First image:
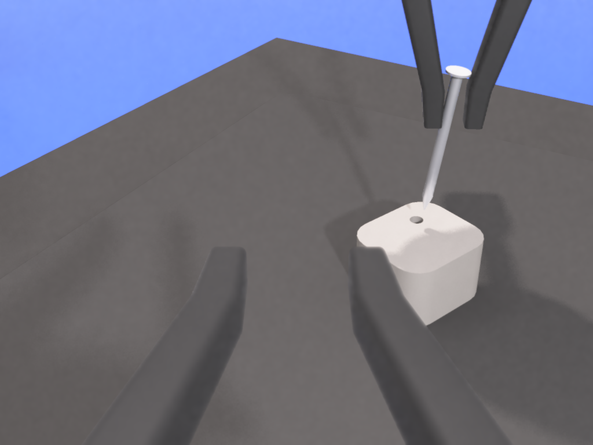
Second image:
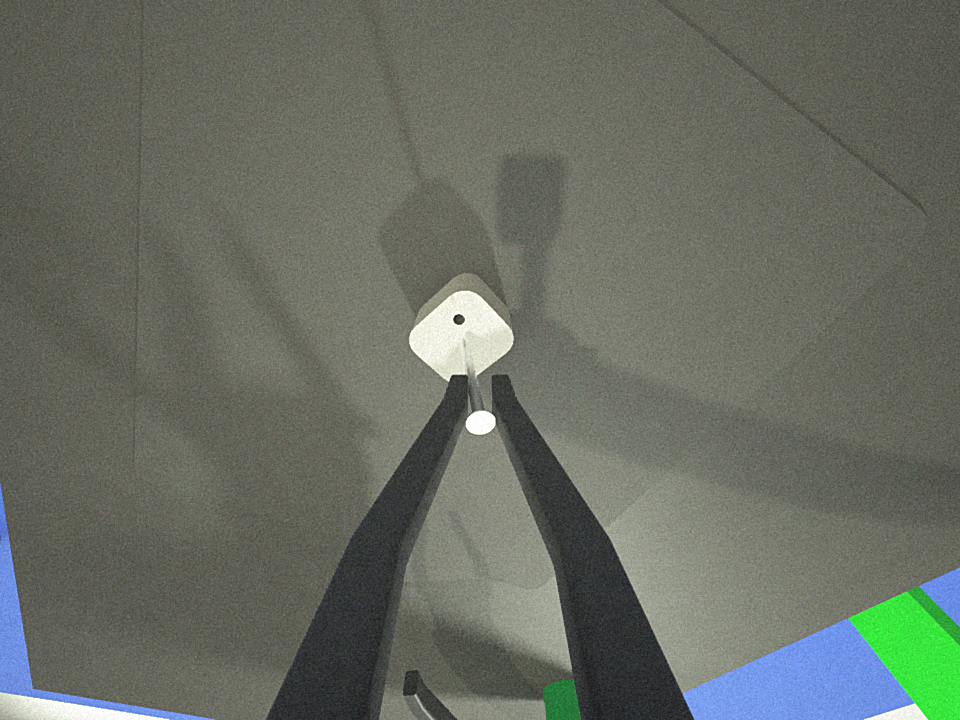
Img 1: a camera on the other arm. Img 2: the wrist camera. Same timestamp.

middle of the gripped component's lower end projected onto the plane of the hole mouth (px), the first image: (422, 227)
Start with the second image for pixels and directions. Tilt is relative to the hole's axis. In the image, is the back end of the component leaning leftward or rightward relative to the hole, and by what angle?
Rightward, 8°
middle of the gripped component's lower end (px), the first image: (424, 209)
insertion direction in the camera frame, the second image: [0.00, -0.51, 0.86]
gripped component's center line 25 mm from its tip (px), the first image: (435, 162)
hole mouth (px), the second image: (459, 319)
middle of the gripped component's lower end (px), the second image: (463, 338)
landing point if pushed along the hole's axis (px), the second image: (463, 330)
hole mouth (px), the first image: (416, 219)
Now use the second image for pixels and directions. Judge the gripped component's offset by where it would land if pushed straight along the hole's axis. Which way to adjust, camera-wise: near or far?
Near.
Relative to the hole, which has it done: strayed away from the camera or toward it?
away
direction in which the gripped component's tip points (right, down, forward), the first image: [-0.11, 0.82, 0.56]
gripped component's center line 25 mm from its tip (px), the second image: (468, 362)
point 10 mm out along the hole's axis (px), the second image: (458, 327)
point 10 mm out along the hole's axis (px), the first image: (417, 202)
